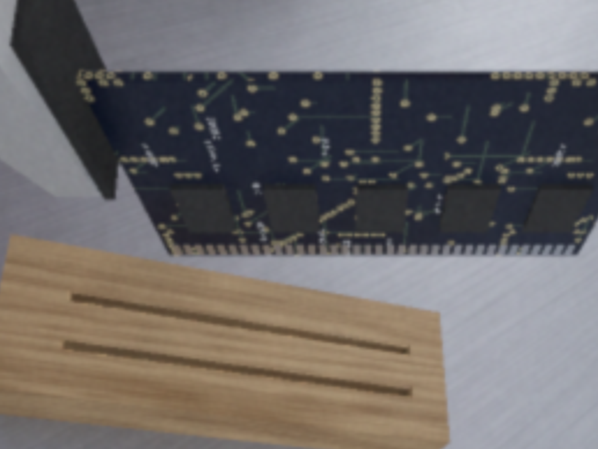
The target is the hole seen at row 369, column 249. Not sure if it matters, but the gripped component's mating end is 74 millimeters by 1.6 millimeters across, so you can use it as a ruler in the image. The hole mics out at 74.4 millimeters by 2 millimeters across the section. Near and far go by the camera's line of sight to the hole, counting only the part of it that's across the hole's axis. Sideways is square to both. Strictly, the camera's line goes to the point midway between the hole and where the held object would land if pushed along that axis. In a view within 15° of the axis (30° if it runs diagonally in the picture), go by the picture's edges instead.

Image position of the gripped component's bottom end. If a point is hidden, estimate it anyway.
x=373, y=251

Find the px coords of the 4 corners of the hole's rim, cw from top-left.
x=70, y=339, x=405, y=387, x=405, y=395, x=68, y=348

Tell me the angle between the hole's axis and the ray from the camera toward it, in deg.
30 deg

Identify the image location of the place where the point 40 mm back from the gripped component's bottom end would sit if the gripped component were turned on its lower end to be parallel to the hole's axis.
x=477, y=75

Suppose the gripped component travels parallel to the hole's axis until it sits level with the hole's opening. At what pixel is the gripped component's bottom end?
x=316, y=347

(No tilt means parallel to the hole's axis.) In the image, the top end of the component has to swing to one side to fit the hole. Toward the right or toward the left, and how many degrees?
Toward the right, 15°

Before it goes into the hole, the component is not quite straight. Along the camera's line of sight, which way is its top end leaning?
Toward the camera

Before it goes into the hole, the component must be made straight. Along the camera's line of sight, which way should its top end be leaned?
Away from the camera

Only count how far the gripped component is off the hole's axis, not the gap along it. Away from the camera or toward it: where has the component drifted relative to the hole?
Away from it

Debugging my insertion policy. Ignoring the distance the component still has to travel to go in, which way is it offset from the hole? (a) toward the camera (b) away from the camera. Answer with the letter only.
b

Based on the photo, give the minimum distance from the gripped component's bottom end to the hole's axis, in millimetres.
16.7 mm

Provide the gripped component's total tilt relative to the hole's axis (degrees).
22 deg
